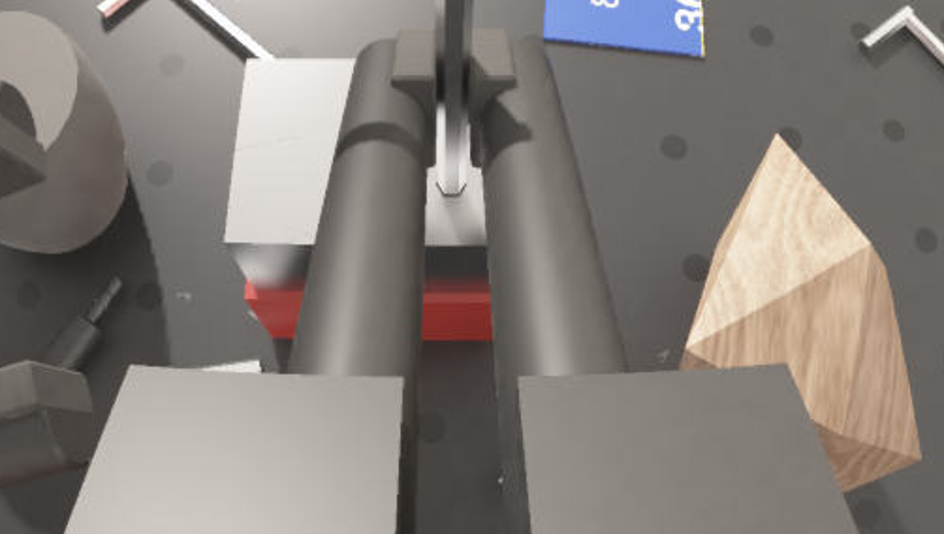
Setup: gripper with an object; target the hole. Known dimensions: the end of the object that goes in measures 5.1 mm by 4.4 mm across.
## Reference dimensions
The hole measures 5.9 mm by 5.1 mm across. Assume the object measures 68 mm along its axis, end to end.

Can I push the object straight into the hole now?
Yes. It's lined up and straight, so slide it straight in.
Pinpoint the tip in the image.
[451, 183]
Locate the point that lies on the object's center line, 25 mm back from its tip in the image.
[452, 119]
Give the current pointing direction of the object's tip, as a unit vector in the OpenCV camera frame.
[0.00, 0.51, 0.86]
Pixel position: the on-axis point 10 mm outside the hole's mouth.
[451, 161]
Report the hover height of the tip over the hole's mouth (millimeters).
1.1
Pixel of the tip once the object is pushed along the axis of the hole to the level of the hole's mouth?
[451, 186]
